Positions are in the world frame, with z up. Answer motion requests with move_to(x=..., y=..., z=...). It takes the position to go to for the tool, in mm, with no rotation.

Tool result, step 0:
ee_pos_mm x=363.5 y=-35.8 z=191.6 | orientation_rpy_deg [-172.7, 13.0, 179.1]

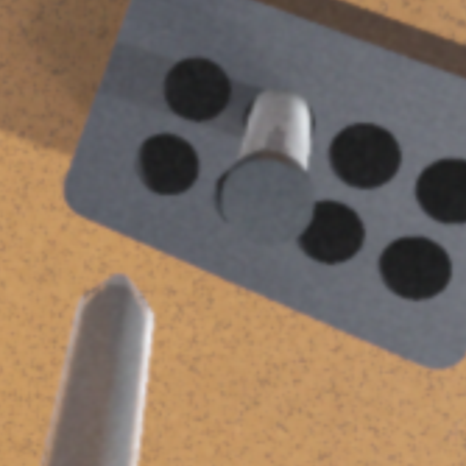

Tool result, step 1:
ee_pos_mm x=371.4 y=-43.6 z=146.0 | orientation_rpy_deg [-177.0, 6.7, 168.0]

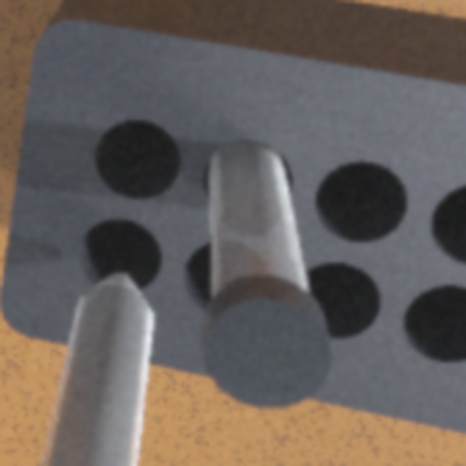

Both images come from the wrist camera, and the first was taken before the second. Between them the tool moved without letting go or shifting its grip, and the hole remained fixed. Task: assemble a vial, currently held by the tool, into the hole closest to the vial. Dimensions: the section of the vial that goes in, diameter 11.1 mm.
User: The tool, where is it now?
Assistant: x=371.4 y=-43.6 z=146.0
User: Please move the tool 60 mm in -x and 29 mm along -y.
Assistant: move_to(x=311.4, y=-72.6, z=146.0)
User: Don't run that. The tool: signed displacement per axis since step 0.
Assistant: x=7.9 y=-7.8 z=-45.6
